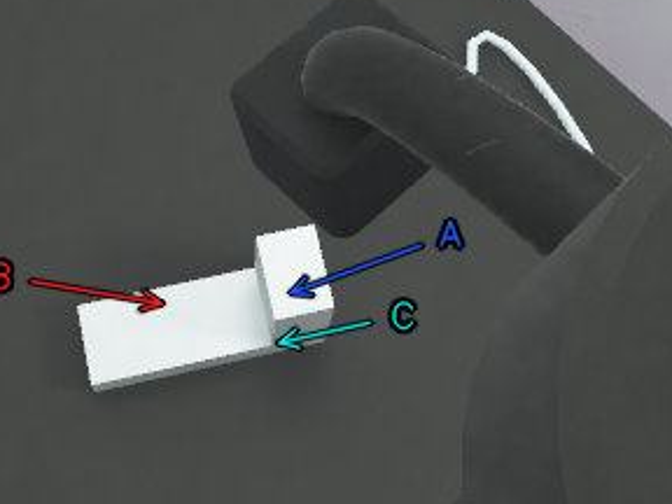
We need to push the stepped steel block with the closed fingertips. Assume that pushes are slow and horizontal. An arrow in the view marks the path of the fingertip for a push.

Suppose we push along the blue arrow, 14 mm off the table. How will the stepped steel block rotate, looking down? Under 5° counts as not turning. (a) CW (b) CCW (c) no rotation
c
